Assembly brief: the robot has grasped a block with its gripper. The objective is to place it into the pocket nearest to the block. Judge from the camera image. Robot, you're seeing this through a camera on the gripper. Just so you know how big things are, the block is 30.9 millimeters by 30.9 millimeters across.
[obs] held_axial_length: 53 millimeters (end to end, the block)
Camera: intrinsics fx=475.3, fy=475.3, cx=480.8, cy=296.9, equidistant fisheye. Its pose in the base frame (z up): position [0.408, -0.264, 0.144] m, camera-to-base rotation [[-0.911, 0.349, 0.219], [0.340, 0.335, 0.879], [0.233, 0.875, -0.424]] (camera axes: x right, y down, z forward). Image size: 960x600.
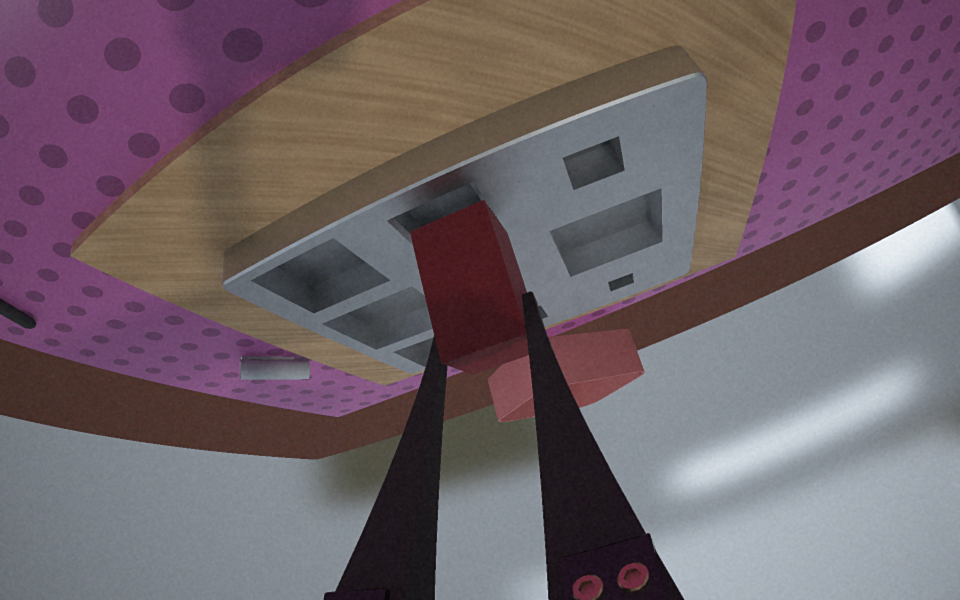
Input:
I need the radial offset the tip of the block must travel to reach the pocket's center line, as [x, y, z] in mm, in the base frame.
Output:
[4.8, 1.4, 0.0]
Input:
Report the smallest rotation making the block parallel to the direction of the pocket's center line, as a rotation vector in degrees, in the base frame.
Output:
[4, 0, 0]
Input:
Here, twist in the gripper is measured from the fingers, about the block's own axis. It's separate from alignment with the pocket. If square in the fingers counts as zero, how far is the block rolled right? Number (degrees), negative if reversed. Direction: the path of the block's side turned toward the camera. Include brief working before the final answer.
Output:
Across its leading end, its midline runs from [426, 246] to [496, 217]
Square in the fingers, that would run from [426, 246] to [496, 217]
So it's rolled about 0°
Final answer: 0
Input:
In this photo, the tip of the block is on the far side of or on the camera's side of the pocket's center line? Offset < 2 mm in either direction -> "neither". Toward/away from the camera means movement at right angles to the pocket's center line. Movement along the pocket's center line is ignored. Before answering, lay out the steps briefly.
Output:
Leading end at [461, 231], pocket at [448, 224]
Gap along the axis ≈ 7.0 mm
Pushed straight in, it lands at [457, 217]
Its miss has a component of 3.6 px towards the camera
Scale that way ≈ 1.39 px/mm
Offset = 3.6 / 1.39 = 2.6 mm
Final answer: camera's side
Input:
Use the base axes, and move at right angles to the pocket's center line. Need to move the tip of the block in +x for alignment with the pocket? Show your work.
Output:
Move right ≈ -4.2 mm, along [-0.97, 0.26, 0.00]
Move away from the camera ≈ 2.6 mm, along [0.26, 0.97, 0.00]
x: -4.2 × -0.97 + 2.6 × 0.26 = 4.8 mm
Final answer: yes
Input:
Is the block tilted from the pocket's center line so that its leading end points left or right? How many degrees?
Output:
1 degree left
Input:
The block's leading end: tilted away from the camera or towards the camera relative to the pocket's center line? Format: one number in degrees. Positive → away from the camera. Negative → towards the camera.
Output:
-4
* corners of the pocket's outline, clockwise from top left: [393, 221], [470, 186], [498, 227], [429, 255]
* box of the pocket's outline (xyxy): [393, 186, 498, 255]
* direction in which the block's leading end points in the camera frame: [-0.26, -0.90, 0.36]
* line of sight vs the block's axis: 61 degrees
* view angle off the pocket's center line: 55 degrees
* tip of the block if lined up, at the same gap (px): [451, 237]
